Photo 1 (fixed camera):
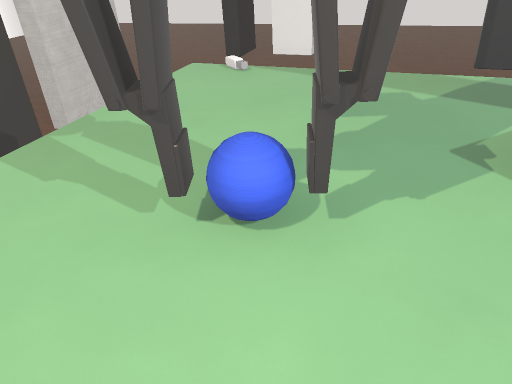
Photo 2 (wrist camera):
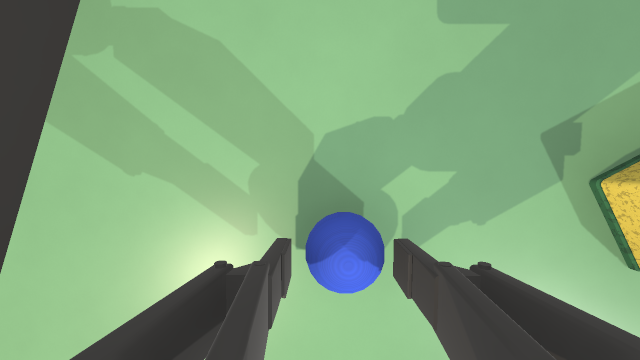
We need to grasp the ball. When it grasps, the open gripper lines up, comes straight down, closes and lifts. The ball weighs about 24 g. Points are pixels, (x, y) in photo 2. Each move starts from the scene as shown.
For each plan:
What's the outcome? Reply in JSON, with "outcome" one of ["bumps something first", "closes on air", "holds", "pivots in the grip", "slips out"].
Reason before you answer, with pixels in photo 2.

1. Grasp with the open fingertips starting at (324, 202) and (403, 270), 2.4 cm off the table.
Way in: clear.
The fingers overlap it by 1.8 cm from their tips.
Width at the pads: 4.0 cm
Once gripped, the pads press on it about 15° from head-on.
Weight: about 24 g
Center of mass: (344, 251), 1.2 cm horizontally from the middle of where it's gripped
The pads can hold that.
Answer: {"outcome": "holds"}

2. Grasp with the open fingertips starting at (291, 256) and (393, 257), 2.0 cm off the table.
Way in: clear.
The fingers overlap it by 2.3 cm from their tips.
Width at the pads: 4.2 cm
Once gripped, the pads press on it head-on.
Weight: about 24 g
Center of mass: (344, 251), 0.4 cm horizontally from the middle of where it's gripped
The pads can hold that.
Answer: {"outcome": "holds"}
